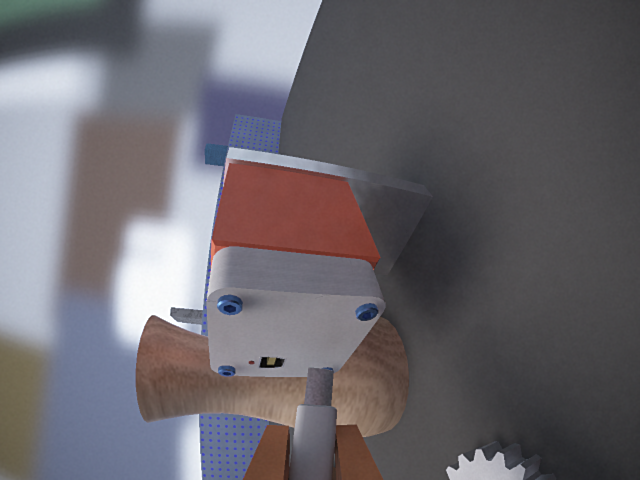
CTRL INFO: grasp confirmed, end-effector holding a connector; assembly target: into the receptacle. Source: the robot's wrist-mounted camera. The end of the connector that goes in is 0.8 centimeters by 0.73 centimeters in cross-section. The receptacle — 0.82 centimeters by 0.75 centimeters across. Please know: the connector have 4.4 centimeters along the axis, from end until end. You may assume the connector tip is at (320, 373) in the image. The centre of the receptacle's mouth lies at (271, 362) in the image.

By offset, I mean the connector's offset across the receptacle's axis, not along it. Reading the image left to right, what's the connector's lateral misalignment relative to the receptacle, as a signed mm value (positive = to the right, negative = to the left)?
+14.5 mm
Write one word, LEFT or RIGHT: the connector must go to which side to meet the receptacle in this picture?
LEFT
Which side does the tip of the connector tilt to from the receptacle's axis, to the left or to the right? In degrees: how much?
right, 13 deg
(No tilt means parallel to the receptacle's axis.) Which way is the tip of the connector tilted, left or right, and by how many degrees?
Right, 13 degrees
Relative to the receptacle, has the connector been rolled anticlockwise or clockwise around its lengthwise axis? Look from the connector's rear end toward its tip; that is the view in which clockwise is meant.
anticlockwise
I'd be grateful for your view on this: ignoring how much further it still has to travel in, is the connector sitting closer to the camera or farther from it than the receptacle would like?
closer
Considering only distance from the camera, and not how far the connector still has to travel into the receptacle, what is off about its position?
It is too close to the camera
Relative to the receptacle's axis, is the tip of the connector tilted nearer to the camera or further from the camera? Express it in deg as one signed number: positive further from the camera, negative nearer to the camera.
0
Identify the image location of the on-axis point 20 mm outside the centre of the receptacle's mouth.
(276, 422)
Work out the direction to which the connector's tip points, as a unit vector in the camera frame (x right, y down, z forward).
[0.08, -0.67, 0.73]
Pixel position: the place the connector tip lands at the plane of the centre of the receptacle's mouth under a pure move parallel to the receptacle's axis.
(317, 352)
